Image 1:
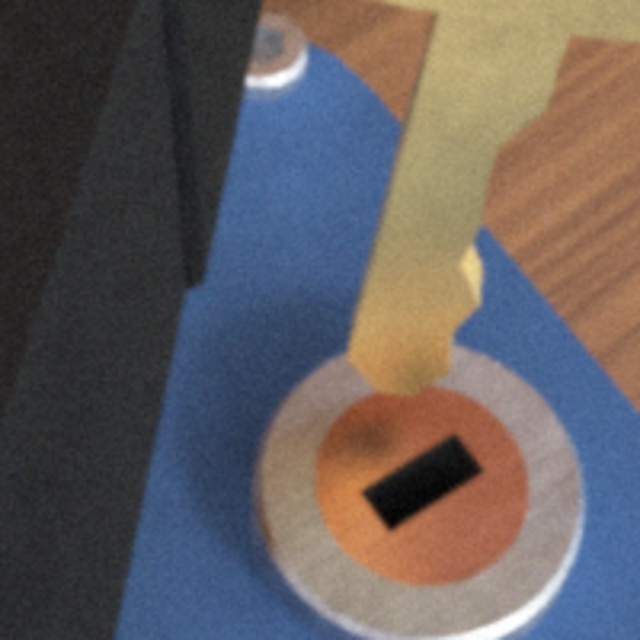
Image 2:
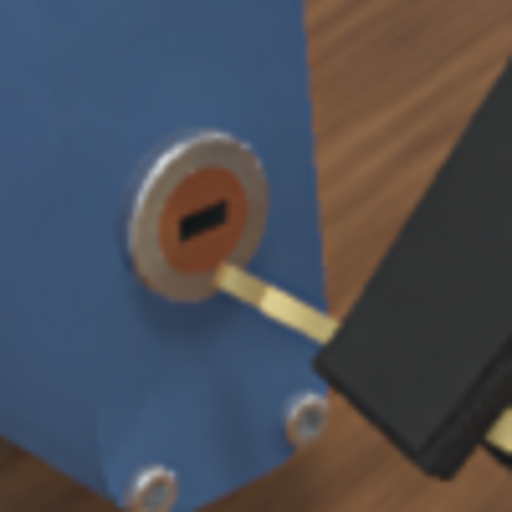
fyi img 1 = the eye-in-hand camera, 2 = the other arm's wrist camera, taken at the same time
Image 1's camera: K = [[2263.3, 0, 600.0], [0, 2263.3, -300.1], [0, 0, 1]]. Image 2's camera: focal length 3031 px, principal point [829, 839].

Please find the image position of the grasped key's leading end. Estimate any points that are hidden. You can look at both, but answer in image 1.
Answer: [396, 375]

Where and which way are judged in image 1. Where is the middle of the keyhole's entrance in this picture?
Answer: [422, 481]

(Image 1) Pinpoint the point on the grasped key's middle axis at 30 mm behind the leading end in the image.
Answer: [494, 45]

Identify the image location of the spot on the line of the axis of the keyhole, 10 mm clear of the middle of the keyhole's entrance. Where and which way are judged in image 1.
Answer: [453, 388]

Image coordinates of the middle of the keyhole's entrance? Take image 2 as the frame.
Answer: [203, 220]

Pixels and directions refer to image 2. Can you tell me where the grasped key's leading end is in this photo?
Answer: [222, 274]

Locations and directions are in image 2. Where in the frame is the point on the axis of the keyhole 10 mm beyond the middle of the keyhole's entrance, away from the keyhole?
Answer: [263, 252]

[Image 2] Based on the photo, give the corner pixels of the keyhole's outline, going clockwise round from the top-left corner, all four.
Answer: [177, 218], [226, 198], [228, 222], [179, 243]

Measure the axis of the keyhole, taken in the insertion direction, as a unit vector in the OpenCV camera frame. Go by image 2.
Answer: [-0.75, -0.44, 0.50]

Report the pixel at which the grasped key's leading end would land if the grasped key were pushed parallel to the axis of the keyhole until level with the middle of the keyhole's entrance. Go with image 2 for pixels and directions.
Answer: [200, 263]

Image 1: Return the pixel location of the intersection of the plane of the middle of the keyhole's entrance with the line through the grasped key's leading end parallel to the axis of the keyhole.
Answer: [386, 409]

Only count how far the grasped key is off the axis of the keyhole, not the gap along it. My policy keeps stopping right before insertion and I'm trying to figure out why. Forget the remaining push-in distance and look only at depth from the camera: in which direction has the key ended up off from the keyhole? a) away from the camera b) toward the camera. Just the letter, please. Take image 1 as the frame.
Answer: a

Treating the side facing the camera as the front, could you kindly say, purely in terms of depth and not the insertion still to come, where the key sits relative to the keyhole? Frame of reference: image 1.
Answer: Behind it

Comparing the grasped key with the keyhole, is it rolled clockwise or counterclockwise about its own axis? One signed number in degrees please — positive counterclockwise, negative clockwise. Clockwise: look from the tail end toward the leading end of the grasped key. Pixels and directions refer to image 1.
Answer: -41

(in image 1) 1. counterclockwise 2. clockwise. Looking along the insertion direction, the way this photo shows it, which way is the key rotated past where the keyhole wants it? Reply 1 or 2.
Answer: 2
